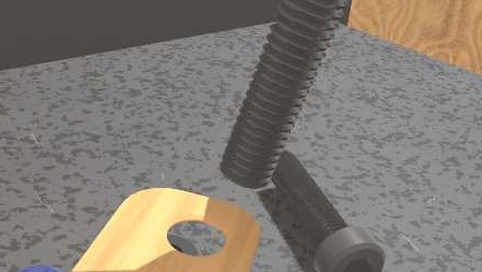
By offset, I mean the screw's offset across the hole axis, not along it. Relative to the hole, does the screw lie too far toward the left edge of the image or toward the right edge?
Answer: It lies too far toward the right edge.

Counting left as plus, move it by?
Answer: 13 mm

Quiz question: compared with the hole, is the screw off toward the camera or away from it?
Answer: Away from it

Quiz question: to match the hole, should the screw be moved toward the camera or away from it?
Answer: Toward it

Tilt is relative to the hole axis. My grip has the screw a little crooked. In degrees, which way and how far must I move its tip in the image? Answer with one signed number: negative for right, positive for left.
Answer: -11°

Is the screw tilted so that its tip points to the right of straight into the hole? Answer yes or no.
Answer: no
